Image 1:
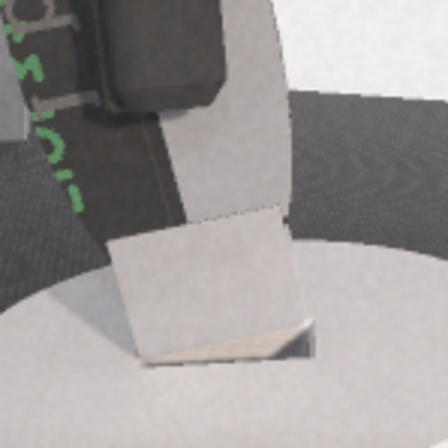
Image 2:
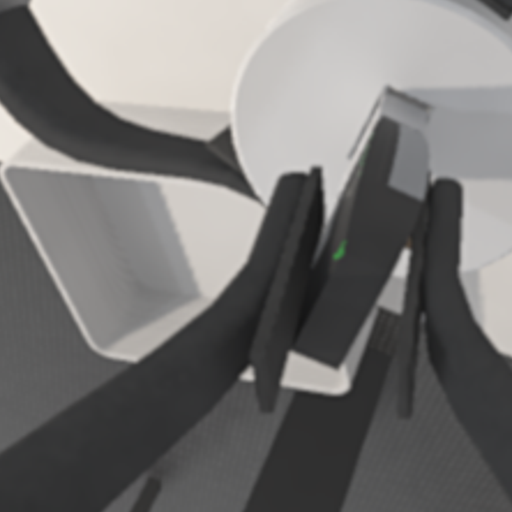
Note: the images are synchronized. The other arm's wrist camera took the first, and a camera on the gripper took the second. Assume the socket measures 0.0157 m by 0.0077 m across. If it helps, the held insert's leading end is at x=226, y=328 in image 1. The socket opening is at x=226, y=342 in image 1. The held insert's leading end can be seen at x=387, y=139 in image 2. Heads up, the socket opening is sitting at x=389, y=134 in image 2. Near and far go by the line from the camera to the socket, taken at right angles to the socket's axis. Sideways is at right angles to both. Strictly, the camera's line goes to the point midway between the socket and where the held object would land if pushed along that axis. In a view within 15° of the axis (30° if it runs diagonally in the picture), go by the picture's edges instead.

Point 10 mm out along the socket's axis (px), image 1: x=218, y=242
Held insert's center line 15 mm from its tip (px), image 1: x=186, y=175
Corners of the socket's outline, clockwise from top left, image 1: x=148, y=331, x=308, y=322, x=309, y=355, x=137, y=365
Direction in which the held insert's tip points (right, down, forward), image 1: [0.19, 0.93, 0.33]
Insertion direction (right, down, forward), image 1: [0.02, 0.93, 0.36]
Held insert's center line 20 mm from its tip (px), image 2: x=370, y=201
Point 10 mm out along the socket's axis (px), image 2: x=375, y=168
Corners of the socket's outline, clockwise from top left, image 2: x=387, y=87, x=430, y=109, x=392, y=177, x=351, y=157
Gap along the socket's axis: 1.5 mm
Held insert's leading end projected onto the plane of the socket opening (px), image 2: x=389, y=134
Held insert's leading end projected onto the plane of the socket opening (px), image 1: x=227, y=343

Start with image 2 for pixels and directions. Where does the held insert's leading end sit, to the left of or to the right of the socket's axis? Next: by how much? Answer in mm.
0.1 mm left

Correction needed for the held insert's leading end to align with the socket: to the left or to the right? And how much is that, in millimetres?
0.1 mm right

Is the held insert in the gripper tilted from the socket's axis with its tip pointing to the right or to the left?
Left

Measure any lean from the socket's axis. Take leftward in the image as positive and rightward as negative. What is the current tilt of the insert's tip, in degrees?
3.5°

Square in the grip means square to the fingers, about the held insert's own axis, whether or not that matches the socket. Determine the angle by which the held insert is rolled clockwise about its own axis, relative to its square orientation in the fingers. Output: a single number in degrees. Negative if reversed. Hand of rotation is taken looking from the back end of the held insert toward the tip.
25.0

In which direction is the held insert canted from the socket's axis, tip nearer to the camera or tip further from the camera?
Further

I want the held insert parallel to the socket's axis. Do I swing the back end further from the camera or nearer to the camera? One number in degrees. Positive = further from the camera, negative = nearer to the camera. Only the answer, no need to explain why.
9.2

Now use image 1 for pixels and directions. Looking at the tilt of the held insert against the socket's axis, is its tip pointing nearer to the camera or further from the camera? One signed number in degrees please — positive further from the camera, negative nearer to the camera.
-3.6

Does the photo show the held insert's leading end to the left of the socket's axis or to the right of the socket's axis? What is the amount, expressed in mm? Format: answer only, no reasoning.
0.1 mm right

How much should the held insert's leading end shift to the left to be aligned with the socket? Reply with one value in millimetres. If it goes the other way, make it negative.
0.1

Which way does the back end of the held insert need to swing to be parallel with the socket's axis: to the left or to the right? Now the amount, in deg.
9.1 degrees right
